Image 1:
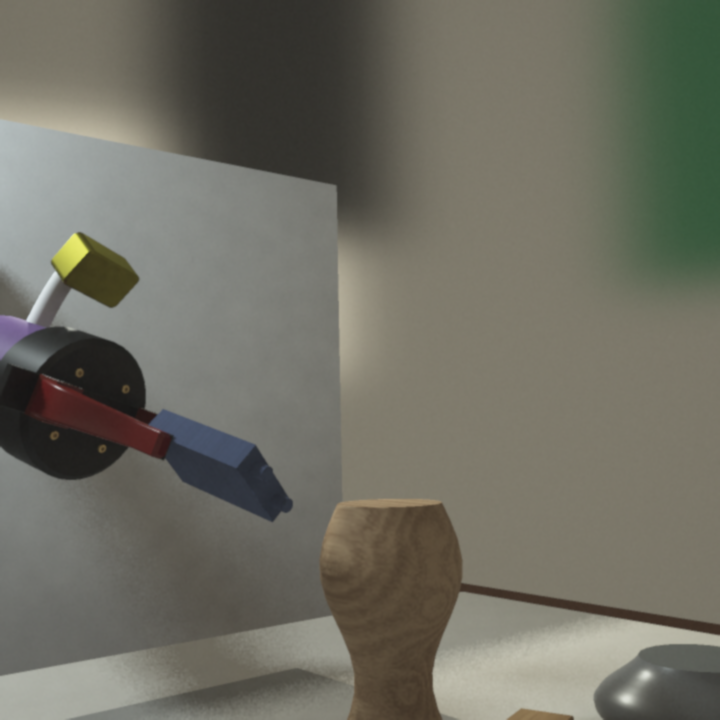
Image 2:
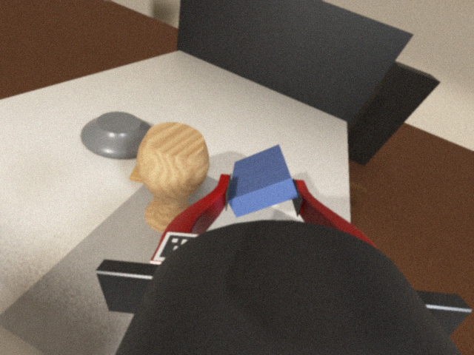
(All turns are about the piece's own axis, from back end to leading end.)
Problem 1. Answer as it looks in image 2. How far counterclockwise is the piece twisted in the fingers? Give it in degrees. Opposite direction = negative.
28

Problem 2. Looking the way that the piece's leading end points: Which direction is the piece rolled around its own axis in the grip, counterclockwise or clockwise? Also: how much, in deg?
counterclockwise, 28 degrees

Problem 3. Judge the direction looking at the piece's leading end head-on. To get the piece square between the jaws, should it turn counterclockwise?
yes

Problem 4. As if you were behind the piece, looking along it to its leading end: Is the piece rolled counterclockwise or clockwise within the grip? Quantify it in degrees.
counterclockwise, 28 degrees
